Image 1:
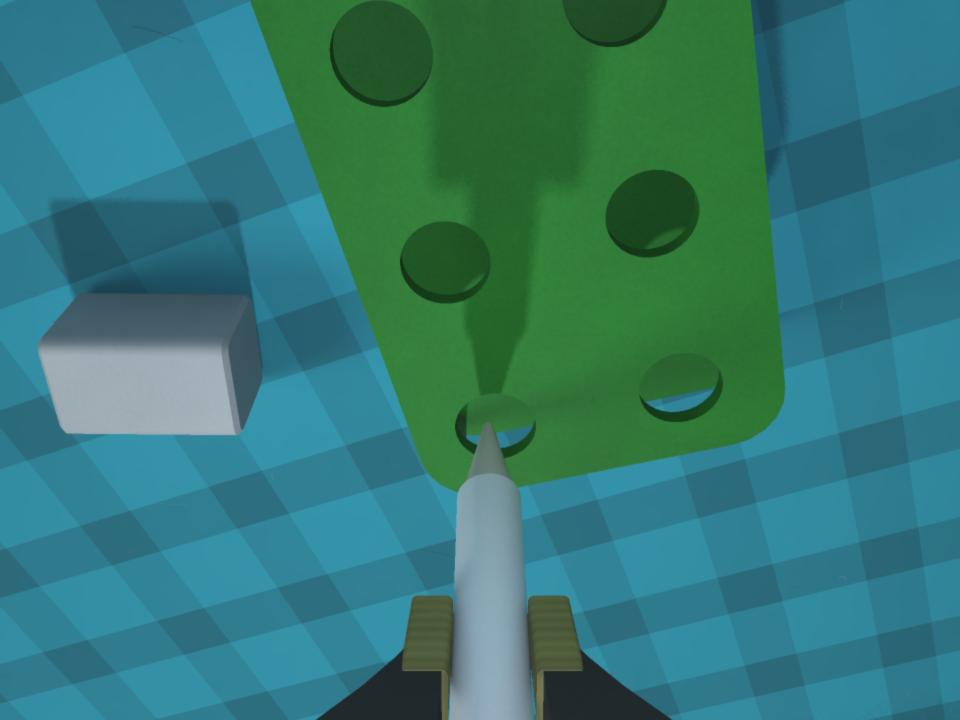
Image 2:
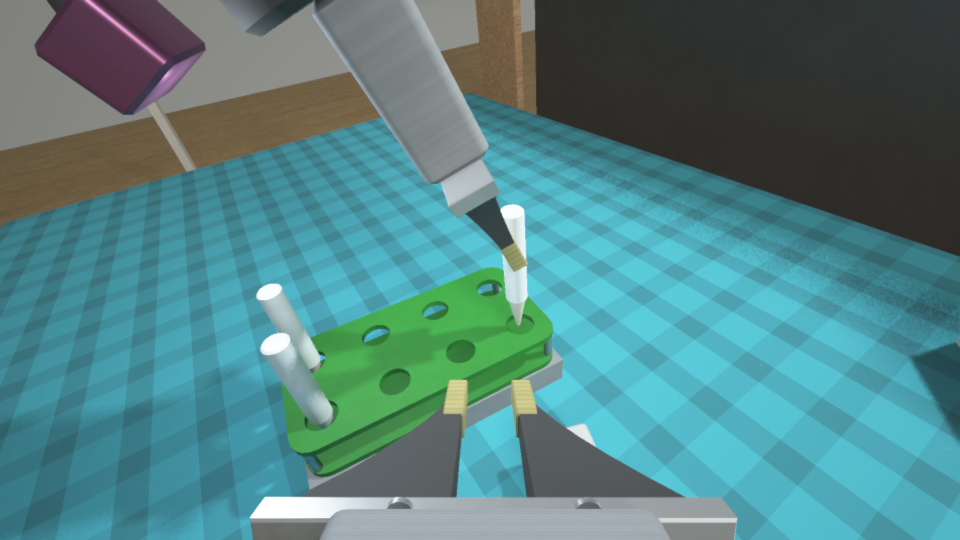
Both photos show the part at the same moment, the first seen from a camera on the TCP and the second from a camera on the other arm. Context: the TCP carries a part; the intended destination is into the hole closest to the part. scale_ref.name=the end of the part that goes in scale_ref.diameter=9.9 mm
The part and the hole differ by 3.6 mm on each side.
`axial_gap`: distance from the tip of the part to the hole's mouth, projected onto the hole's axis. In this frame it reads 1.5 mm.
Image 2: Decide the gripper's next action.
It's lined up and straight, so slide it straight in.
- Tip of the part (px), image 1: [488, 426]
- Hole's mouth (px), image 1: [495, 427]
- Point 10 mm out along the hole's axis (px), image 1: [496, 456]
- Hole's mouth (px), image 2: [519, 323]
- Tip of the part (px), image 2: [518, 324]
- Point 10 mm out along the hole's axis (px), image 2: [519, 311]
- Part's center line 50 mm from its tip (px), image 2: [514, 256]
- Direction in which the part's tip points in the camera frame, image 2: [0.10, 0.77, 0.63]
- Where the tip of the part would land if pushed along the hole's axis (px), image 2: [518, 326]
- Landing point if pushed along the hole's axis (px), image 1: [488, 422]
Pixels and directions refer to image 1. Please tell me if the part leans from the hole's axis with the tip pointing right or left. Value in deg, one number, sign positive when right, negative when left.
0
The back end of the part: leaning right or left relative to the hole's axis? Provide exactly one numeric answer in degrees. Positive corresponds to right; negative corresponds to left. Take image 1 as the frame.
0
